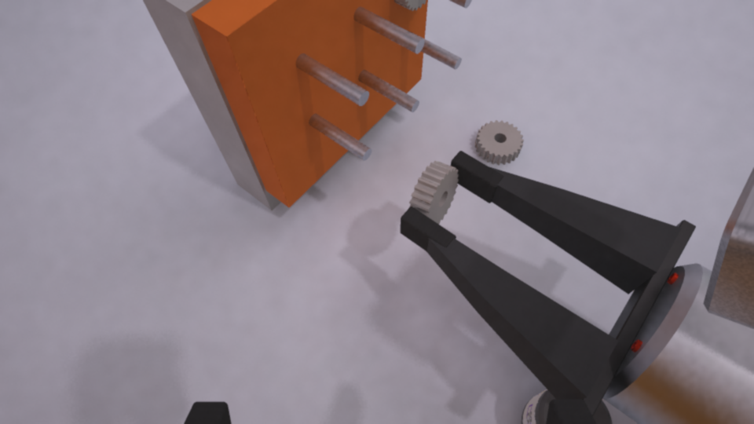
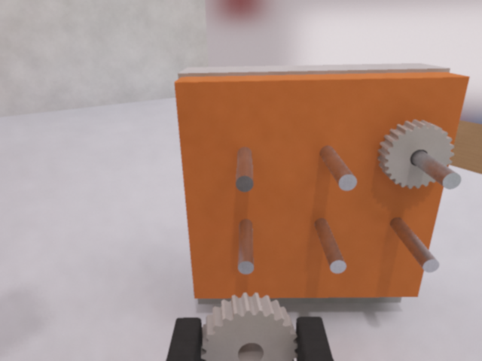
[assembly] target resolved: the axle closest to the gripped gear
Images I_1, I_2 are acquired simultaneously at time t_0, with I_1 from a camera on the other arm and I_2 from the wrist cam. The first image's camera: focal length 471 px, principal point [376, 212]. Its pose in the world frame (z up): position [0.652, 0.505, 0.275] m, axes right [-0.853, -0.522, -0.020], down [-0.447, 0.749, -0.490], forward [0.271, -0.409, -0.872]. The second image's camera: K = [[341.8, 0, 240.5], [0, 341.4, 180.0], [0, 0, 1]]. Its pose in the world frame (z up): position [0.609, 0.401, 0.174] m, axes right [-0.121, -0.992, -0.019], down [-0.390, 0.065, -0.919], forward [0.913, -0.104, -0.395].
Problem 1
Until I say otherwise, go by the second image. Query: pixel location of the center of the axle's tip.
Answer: [246, 267]
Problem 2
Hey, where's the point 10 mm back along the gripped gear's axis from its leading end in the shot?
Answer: [250, 353]
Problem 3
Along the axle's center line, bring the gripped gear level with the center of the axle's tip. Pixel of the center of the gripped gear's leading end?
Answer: [246, 267]
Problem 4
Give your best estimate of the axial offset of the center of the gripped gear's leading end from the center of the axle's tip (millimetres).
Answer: 36.8 mm
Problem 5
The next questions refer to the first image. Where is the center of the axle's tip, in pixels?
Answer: [367, 154]
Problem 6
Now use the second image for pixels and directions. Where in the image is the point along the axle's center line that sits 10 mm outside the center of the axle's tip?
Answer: [246, 282]
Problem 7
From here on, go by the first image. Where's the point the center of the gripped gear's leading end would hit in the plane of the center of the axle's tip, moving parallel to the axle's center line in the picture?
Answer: [367, 154]
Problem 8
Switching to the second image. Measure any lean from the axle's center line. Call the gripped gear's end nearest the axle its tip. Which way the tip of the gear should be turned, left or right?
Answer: It should be turned to the right.
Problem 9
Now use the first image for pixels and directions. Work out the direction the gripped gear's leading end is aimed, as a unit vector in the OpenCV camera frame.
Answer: [-0.83, -0.38, 0.41]
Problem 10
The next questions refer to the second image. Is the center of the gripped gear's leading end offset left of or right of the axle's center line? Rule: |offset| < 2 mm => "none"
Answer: none
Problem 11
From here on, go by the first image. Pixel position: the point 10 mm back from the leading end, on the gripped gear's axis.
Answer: [443, 199]
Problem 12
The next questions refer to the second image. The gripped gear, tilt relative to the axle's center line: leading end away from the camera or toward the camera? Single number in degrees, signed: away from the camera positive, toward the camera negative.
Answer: 9.0
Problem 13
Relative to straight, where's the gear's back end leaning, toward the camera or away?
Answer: It's leaning toward the camera.
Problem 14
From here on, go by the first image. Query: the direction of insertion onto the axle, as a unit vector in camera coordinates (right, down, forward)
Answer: [-0.78, -0.54, 0.32]
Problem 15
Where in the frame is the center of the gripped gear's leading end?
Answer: [425, 191]
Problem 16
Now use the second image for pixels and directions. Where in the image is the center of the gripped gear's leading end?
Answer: [247, 332]
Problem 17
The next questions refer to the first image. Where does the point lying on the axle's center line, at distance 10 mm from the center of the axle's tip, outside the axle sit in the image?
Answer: [382, 164]
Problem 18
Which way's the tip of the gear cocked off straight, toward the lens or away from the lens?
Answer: Away
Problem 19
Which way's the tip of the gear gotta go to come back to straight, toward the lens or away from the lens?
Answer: Toward
